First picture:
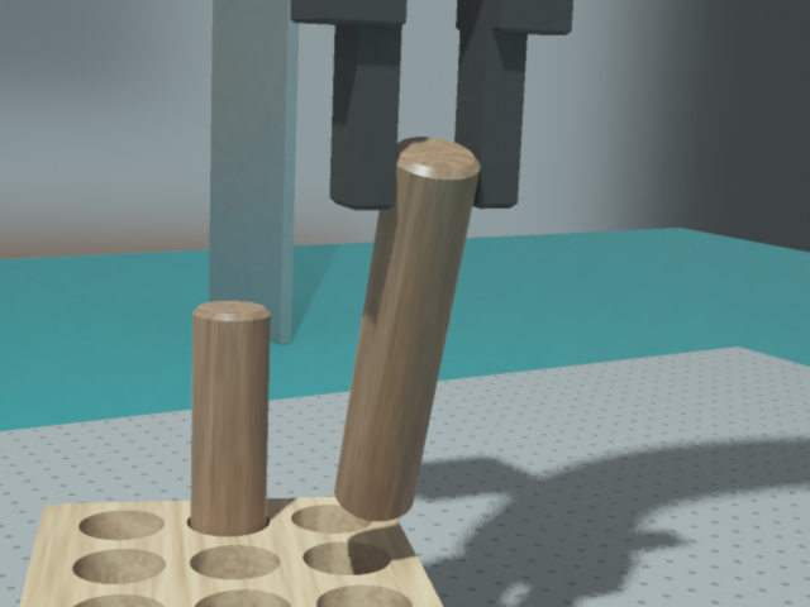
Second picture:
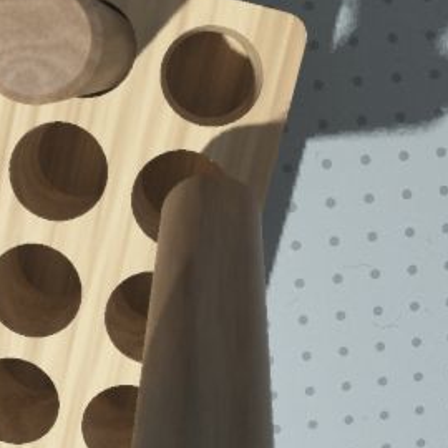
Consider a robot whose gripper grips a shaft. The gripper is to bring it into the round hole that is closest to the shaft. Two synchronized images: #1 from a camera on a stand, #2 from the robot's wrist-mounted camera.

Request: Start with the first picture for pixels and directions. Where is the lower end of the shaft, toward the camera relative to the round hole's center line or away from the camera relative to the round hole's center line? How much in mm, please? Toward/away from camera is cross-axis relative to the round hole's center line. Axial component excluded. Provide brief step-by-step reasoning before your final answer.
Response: Tip at [373, 499], round hole at [346, 558]
Gap along the axis ≈ 18.8 mm
Pushed straight in, it lands at [370, 555]
Its miss has a component of 2.9 px away from the camera
Scale that way ≈ 1.21 px/mm
Offset = 2.9 / 1.21 = 2.4 mm
=> 2.4 mm away

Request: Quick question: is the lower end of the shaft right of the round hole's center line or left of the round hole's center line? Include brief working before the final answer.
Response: Tip at [373, 499], round hole at [346, 558]
Gap along the axis ≈ 18.8 mm
Pushed straight in, it lands at [370, 555]
Its miss has a component of 24.0 px right
Scale that way ≈ 3.15 px/mm
Offset = 24.0 / 3.15 = 7.6 mm
=> Right

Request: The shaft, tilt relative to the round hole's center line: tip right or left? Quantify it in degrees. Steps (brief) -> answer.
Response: Tip at [373, 499]
50 mm back along its center line: [396, 367]
If it were straight, that would be at [379, 345]
The difference has a component of 17.7 px right
At about 3.3 px/mm, that's 17.7 / 3.3 = 5.4 mm
Its back end leans asin(5.4 / 50) = 6° that way, so its tip points left
=> 6 degrees left

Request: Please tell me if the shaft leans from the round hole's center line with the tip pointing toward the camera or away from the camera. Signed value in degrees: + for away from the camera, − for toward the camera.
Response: 19
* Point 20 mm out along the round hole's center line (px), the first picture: [348, 497]
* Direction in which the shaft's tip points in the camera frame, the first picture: [-0.15, 0.86, 0.49]
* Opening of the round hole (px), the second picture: [181, 199]
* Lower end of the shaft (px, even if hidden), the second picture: [211, 214]
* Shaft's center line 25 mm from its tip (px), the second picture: [209, 267]
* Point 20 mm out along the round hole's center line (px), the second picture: [179, 211]
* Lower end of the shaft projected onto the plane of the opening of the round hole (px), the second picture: [210, 202]
